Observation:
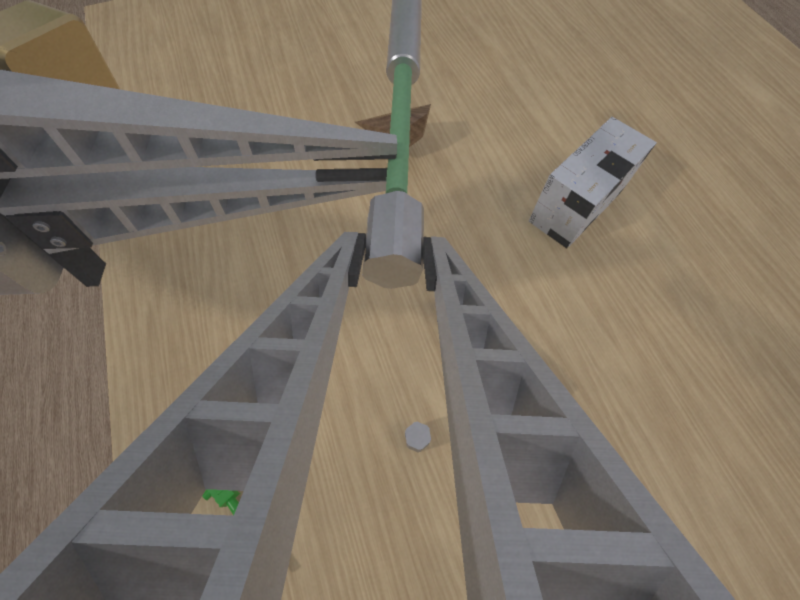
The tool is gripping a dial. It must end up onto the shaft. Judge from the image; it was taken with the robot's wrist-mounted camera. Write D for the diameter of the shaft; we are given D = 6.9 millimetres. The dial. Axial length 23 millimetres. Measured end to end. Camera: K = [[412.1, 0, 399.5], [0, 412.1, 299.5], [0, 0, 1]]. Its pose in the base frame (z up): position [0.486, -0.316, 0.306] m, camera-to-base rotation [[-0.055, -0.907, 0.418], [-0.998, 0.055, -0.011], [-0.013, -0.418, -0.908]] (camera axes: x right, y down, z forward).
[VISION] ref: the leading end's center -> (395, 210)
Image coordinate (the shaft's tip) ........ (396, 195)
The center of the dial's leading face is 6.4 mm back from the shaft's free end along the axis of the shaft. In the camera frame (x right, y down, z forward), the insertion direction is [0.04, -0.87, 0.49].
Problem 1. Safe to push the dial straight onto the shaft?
Yes. It's lined up and straight, so guide it straight on.
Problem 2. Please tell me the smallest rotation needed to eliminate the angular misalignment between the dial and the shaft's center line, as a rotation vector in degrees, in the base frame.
[0, 0, 0]
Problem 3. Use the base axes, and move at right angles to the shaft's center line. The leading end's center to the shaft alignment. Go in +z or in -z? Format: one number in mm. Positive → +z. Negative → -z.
0.0
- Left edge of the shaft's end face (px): (385, 194)
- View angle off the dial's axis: 48°
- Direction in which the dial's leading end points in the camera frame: [0.04, -0.87, 0.49]
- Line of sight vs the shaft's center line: 46°
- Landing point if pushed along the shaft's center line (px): (396, 195)
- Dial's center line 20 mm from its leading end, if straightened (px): (392, 264)
